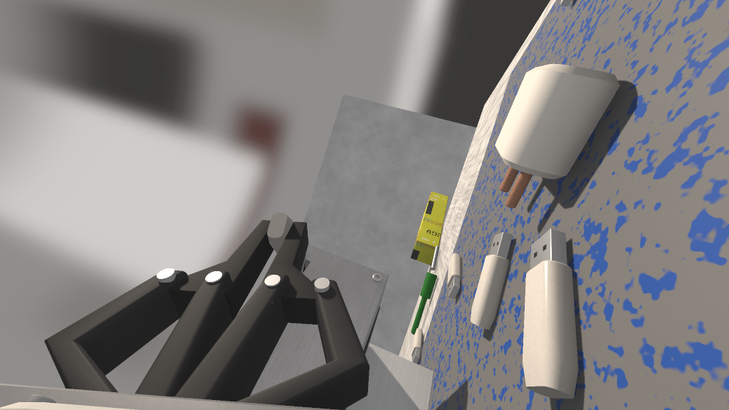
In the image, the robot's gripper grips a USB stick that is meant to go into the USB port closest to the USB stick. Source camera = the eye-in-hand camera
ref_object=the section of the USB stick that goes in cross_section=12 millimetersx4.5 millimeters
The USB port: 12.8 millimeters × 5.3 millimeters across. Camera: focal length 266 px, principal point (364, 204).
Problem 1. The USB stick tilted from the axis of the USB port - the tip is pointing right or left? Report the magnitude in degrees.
Right, 10.7°
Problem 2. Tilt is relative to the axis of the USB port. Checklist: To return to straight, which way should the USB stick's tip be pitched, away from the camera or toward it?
The tip should be pitched 17.1° toward the camera.
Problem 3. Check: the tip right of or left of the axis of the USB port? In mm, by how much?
Left, 0.3 mm
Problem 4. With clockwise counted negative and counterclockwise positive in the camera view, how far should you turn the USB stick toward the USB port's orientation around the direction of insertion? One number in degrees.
-18.0°
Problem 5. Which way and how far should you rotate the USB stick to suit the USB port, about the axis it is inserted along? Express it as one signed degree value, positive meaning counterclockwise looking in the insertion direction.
-18.0°
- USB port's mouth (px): (301, 268)
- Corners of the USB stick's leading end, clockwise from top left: (298, 253), (306, 253), (302, 275), (294, 274)
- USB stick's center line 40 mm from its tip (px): (280, 230)
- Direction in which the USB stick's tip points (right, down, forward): [0.00, 0.54, 0.84]
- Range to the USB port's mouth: 15.5 cm
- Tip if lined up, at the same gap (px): (300, 264)
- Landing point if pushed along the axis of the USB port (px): (300, 267)
